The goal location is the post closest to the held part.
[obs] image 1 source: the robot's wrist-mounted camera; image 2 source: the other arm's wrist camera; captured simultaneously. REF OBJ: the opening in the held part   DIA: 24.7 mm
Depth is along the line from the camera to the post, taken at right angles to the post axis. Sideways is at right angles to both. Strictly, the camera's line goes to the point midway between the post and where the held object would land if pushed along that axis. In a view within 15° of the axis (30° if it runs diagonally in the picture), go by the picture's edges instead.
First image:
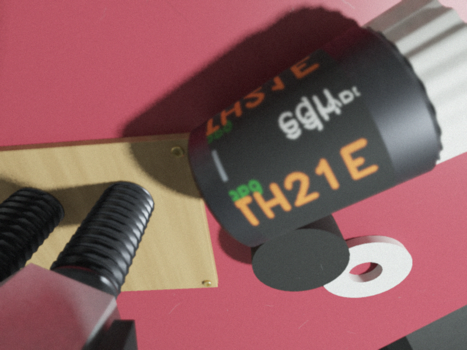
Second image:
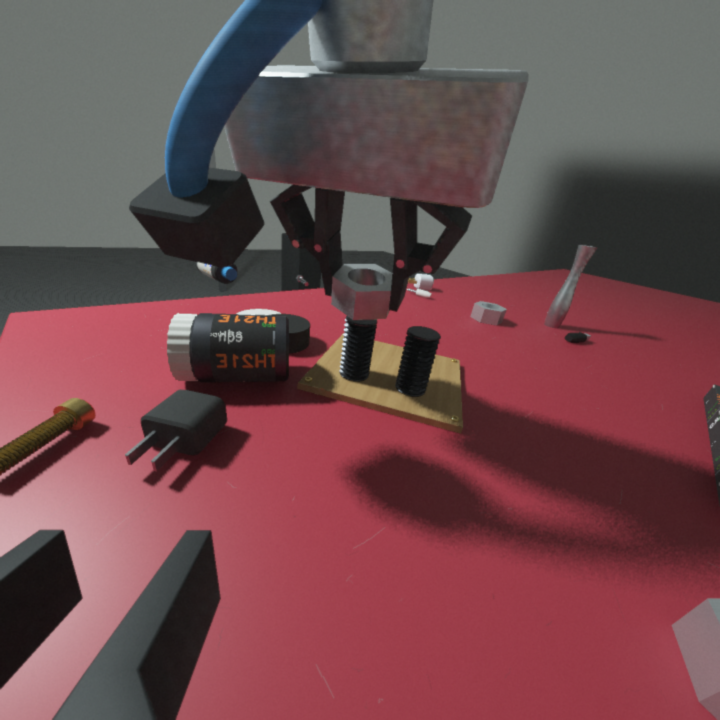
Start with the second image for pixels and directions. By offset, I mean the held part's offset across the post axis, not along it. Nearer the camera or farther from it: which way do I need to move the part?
Farther from it.
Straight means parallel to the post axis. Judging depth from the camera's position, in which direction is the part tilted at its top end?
Toward the camera's position
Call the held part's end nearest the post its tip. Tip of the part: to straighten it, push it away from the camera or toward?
Toward
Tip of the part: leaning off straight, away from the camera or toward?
Away
